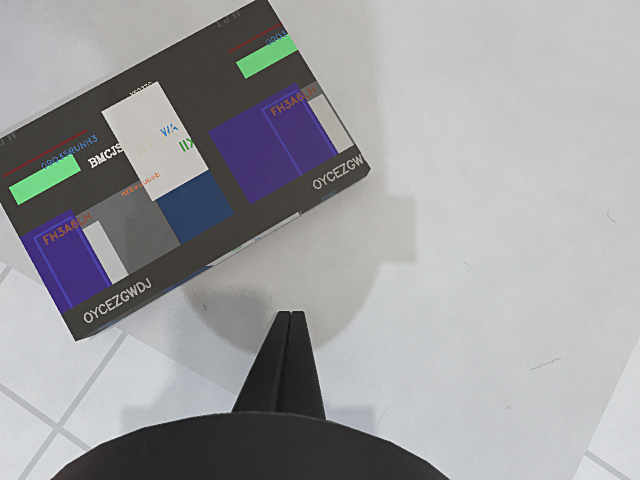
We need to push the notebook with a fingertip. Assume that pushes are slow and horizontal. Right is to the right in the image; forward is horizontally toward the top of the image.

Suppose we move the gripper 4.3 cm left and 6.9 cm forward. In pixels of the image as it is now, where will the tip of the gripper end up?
(187, 149)

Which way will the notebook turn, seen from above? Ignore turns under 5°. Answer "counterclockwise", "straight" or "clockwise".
counterclockwise

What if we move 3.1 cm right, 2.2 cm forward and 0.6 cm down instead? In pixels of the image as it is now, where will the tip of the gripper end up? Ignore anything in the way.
(365, 265)

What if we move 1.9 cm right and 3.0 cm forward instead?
(338, 245)

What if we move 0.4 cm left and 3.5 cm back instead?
(281, 412)
